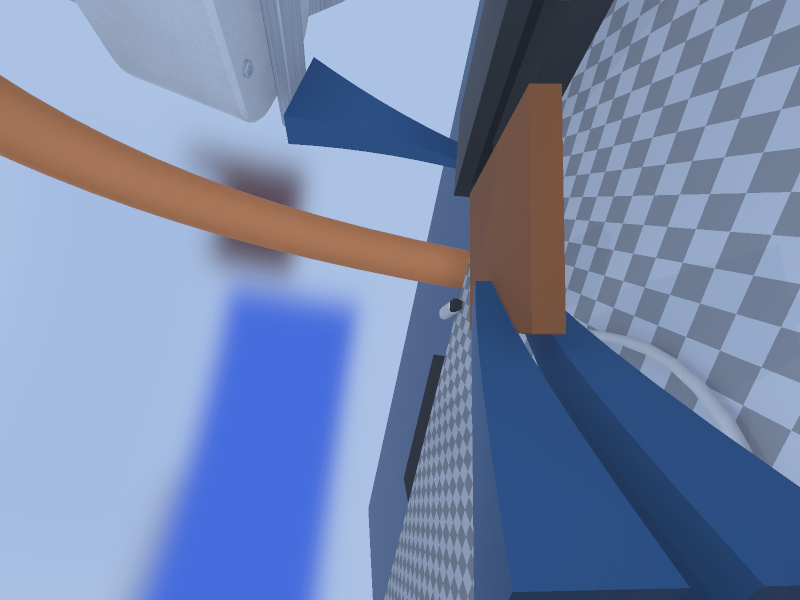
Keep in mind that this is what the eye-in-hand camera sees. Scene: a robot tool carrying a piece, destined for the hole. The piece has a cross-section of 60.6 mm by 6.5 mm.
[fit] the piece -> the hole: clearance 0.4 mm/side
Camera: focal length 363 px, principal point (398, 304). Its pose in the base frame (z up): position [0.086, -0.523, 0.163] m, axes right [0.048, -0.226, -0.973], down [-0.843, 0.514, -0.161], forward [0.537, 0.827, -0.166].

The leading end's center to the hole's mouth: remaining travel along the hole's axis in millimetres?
9.1 mm
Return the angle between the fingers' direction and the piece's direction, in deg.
52
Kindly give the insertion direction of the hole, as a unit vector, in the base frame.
[0.96, -0.28, 0.00]
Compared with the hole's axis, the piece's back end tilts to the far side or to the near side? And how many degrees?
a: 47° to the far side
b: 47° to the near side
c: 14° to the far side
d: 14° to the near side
c
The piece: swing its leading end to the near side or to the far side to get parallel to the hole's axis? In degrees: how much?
14° to the far side
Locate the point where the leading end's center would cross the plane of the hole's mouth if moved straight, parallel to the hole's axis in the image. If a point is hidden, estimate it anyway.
(503, 128)
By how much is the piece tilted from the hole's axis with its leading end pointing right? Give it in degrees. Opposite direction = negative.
-2
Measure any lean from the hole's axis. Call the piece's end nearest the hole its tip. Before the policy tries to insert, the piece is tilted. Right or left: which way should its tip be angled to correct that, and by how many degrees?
Right, 2 degrees
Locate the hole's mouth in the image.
(506, 119)
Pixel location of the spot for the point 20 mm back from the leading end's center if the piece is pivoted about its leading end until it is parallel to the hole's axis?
(499, 217)
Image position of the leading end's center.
(502, 154)
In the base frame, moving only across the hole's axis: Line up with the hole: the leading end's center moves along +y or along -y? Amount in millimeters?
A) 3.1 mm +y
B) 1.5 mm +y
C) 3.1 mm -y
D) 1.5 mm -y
C
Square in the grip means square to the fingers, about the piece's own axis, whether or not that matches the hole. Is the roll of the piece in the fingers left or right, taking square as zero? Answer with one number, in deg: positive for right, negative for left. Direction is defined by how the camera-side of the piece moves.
-1
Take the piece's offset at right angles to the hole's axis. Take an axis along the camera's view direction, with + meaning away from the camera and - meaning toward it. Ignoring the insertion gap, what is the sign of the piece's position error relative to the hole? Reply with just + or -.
+
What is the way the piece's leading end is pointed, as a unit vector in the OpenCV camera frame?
[0.01, -1.00, 0.06]
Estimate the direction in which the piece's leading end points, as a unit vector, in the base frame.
[0.87, -0.47, 0.14]
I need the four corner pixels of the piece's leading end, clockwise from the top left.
(529, 82), (561, 83), (487, 193), (469, 193)
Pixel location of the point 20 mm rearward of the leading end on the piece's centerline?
(502, 224)
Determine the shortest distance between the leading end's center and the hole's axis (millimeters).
3.3
